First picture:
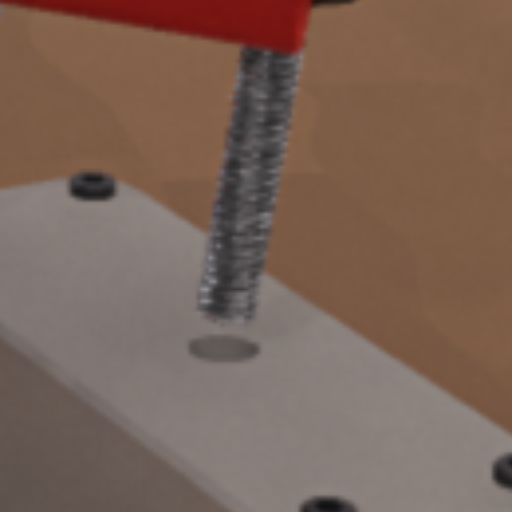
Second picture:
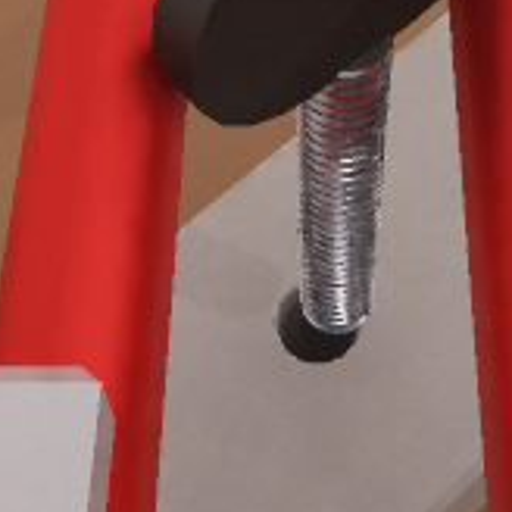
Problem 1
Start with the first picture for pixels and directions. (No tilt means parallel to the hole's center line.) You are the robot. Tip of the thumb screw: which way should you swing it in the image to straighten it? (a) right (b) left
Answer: a
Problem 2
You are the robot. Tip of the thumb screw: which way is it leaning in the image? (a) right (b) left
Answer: b
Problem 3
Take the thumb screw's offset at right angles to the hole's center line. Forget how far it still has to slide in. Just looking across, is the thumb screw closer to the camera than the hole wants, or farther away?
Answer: closer
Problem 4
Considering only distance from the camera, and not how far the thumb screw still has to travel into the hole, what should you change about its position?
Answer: Move it farther from the camera
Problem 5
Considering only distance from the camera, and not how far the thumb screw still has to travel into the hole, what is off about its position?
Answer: It is too close to the camera
